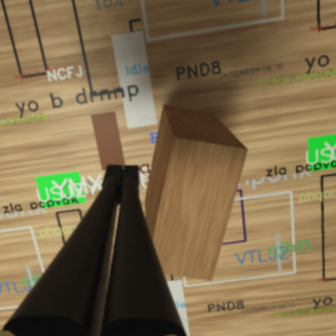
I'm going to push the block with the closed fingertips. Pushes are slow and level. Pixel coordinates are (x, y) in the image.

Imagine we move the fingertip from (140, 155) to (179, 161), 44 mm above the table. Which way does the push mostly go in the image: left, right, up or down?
right

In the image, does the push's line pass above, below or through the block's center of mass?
Above it

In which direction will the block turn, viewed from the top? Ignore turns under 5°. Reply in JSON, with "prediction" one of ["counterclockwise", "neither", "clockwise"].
{"prediction": "clockwise"}
